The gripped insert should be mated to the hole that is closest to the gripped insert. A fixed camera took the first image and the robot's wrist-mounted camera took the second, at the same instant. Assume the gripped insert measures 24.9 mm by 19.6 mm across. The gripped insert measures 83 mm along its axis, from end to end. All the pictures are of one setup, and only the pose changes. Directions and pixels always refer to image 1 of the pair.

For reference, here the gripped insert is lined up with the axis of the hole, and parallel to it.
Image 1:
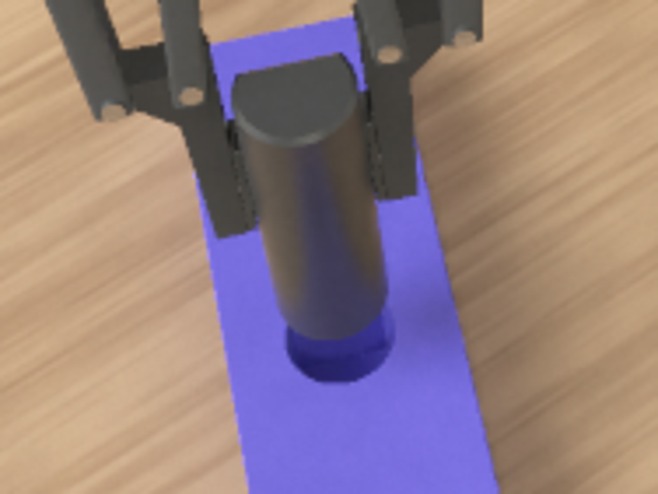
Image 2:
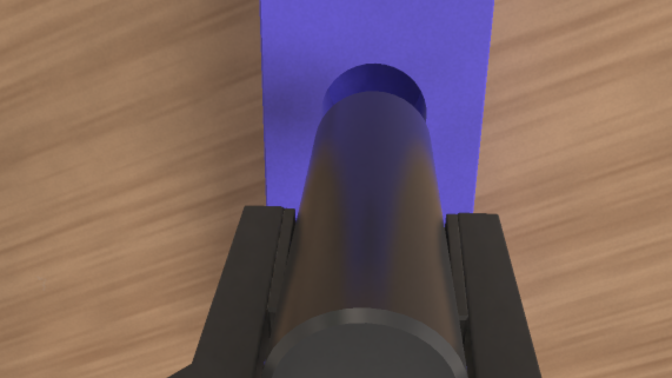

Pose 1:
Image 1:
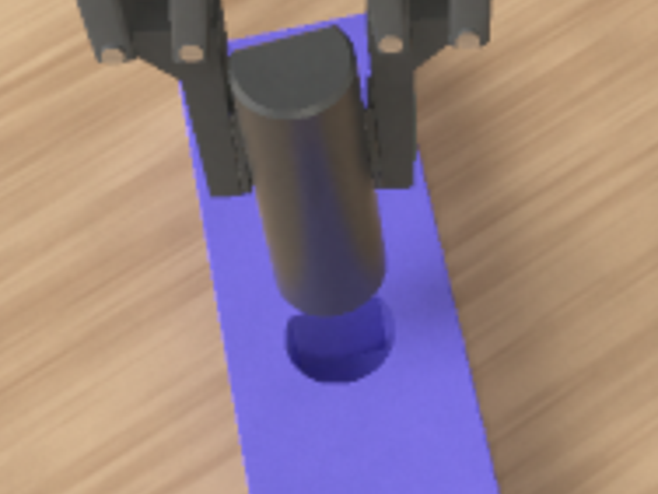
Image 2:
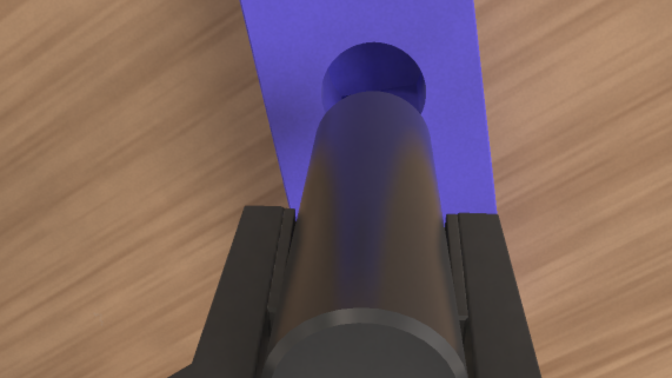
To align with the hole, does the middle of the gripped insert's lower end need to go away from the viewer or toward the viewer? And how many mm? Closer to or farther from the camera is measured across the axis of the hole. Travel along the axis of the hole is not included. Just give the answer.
Toward, 4.2 mm
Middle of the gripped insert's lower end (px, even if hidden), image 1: [330, 268]
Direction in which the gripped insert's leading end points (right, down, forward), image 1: [-0.05, 0.62, 0.78]
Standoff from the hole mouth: 22.6 mm

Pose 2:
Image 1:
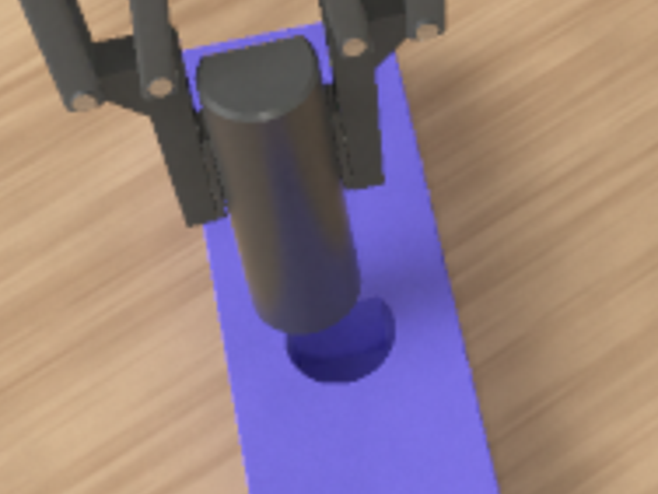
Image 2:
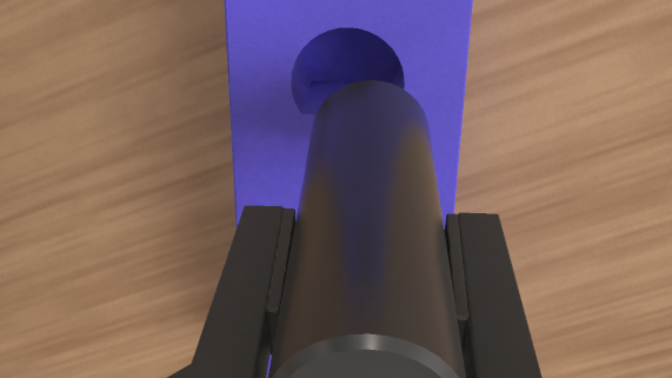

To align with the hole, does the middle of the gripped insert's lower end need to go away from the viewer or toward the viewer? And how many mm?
Toward, 7.7 mm
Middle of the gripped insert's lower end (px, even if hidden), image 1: [306, 289]
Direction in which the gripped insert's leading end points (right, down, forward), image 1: [-0.02, 0.67, 0.74]
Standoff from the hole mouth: 9.7 mm

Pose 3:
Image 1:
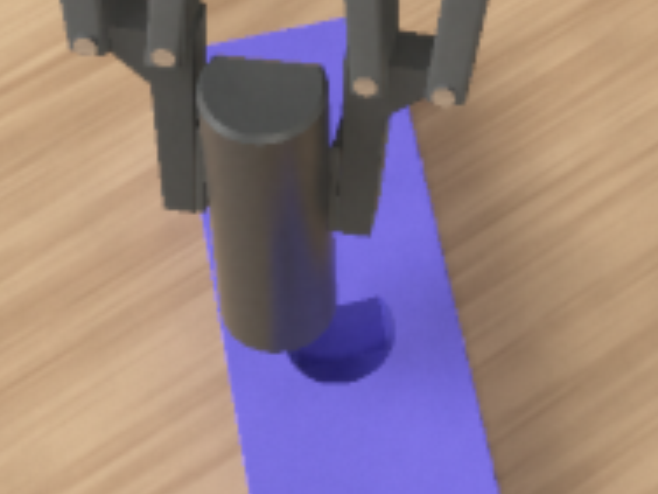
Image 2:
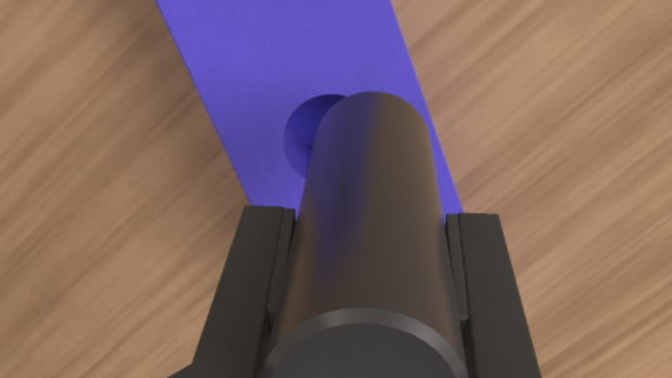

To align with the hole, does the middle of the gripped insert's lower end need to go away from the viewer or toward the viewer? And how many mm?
Away, 5.9 mm
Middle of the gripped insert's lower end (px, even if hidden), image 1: [278, 304]
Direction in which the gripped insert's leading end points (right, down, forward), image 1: [-0.11, 0.64, 0.76]
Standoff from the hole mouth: 30.6 mm
